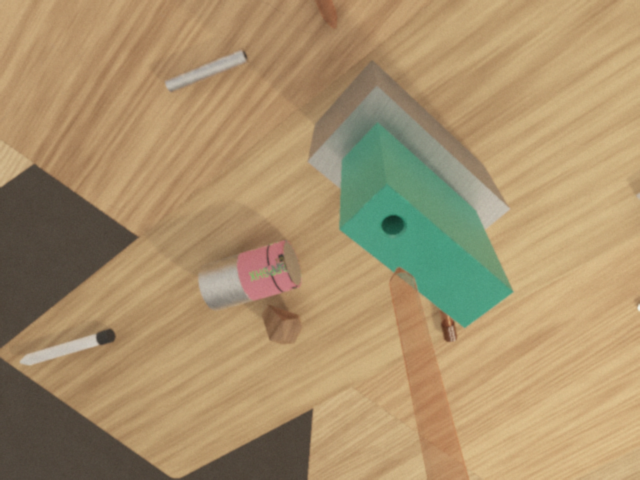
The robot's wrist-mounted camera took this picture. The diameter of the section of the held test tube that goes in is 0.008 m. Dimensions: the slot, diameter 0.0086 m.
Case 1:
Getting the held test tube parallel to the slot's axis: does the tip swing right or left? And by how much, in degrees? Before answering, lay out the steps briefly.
Tip at [399, 269]
50 mm back along its center line: [427, 389]
If it were straight, that would be at [416, 387]
The difference has a component of 10.2 px right
At about 4.28 px/mm, that's 10.2 / 4.28 = 2.4 mm
Its tail end leans asin(2.4 / 50) = 3° that way, so its tip points left
Final answer: Right, 3°

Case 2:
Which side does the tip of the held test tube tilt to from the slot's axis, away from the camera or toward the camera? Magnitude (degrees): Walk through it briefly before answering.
If it were straight, the held test tube would be seen about 34° from end-on
It's seen about 35° from end-on
Its tail end leans 35 - 34 = 1° away from the camera, so its tip points toward the camera
Final answer: Toward, 1°

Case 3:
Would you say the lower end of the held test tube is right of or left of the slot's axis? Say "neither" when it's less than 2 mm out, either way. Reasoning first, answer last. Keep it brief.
Tip at [399, 269], slot at [392, 226]
Gap along the axis ≈ 29.2 mm
Pushed straight in, it lands at [392, 225]
Its miss has a component of 0.4 px left
Scale that way ≈ 2.73 px/mm
Offset = 0.4 / 2.73 = 0.1 mm
Final answer: neither
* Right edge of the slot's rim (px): [404, 224]
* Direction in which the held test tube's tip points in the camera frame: [0.00, -0.52, 0.86]
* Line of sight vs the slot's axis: 29°
